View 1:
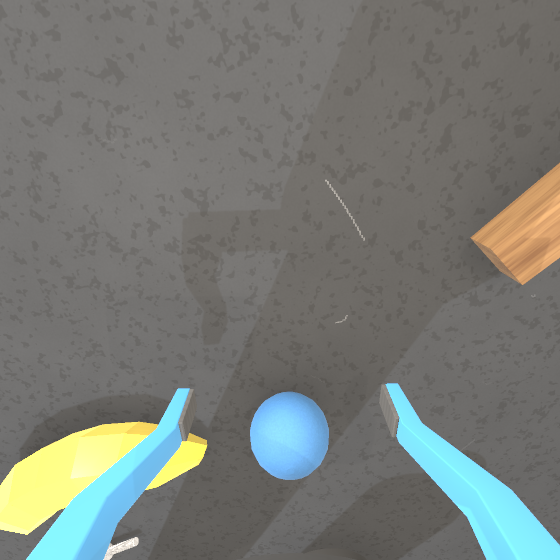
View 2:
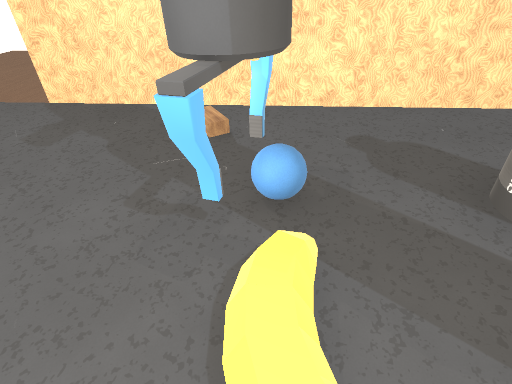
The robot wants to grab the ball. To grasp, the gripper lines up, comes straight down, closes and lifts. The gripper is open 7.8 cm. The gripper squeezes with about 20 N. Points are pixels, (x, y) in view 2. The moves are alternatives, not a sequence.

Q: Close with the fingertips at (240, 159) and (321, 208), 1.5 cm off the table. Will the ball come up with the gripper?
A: Yes.

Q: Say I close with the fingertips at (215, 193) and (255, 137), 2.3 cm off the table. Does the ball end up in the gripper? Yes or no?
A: No

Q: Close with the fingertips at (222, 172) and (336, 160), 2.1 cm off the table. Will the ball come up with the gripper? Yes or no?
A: Yes

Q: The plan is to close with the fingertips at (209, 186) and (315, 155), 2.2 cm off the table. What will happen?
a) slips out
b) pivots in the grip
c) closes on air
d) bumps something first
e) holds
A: e

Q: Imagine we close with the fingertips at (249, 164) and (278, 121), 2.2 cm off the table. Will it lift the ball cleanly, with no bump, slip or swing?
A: No

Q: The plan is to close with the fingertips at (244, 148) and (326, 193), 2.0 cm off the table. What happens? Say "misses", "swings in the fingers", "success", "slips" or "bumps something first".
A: success

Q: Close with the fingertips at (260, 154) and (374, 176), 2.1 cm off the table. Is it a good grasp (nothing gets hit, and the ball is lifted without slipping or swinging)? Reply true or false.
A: false

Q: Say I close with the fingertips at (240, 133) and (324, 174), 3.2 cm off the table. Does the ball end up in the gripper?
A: No

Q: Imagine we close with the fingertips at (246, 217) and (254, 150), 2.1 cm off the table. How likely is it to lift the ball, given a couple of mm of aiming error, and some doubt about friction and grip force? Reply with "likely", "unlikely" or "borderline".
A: unlikely

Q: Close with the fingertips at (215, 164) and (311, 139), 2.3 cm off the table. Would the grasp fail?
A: Yes.
